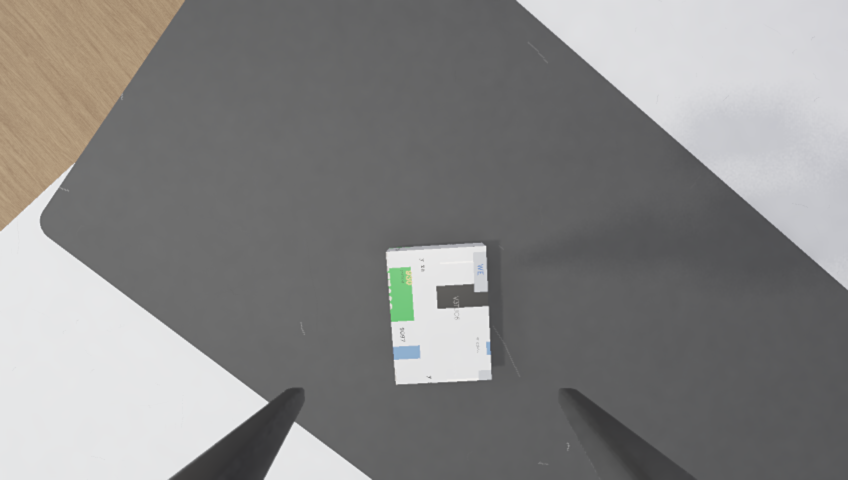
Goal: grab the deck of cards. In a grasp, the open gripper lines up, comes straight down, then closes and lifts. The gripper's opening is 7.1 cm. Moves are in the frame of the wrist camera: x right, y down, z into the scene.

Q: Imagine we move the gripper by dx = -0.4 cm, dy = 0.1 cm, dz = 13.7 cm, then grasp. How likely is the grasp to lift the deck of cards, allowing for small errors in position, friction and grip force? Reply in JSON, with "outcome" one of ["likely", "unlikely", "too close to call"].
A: {"outcome": "unlikely"}

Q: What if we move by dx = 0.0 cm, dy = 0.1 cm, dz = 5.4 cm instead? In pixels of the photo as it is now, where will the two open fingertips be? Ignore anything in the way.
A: [346, 344] and [511, 344]

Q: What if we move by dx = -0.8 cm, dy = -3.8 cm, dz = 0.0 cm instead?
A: [276, 261] and [529, 260]

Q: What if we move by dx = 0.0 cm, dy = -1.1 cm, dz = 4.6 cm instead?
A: [341, 320] and [516, 320]

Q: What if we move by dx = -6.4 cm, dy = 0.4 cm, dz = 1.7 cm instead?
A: [125, 385] and [340, 385]

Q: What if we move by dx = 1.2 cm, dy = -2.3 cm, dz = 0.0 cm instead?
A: [348, 312] and [602, 312]

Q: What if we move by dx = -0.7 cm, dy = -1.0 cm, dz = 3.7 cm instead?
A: [317, 328] and [503, 328]
